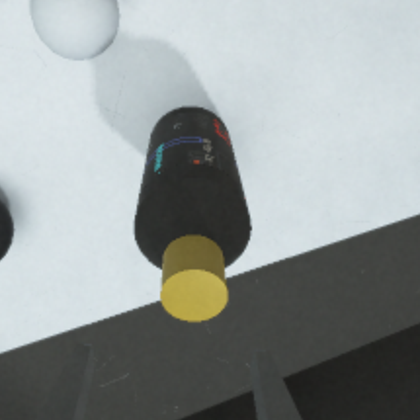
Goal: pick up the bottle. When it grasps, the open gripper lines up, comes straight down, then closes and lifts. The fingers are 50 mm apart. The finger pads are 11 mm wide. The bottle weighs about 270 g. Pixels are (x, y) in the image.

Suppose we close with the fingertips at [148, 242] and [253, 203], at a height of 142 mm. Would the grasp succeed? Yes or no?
No
